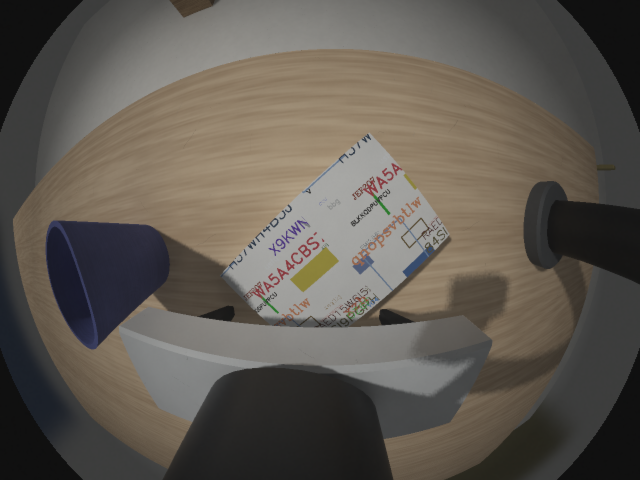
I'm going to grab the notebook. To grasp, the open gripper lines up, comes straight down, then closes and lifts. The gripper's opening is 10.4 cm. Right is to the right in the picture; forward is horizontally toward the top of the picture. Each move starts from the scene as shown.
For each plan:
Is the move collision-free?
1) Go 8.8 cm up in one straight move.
Yes
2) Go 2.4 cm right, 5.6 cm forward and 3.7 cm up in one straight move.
Yes
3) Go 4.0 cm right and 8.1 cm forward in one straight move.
No
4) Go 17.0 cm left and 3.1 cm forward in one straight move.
No
